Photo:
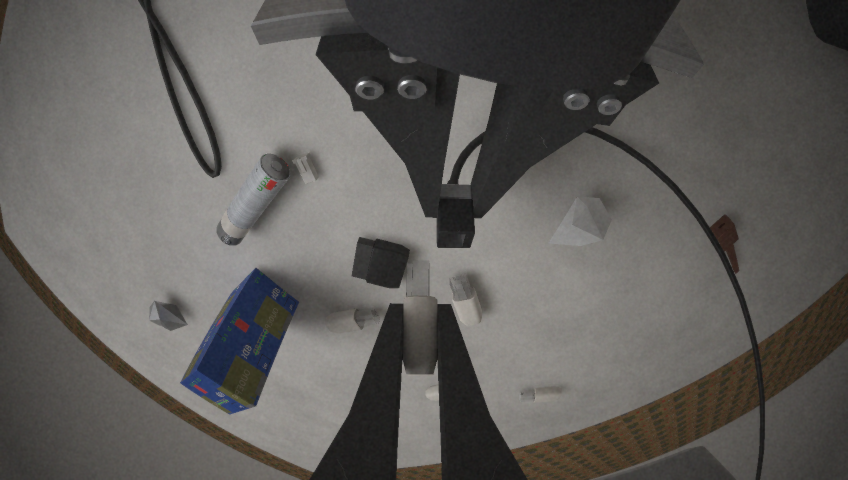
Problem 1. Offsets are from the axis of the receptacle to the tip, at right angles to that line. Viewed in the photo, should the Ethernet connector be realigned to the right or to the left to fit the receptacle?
Right
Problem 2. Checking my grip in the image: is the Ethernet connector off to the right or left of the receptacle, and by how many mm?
Left, 14.4 mm
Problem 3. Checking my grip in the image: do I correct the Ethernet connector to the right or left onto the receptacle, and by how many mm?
Right, 14.4 mm
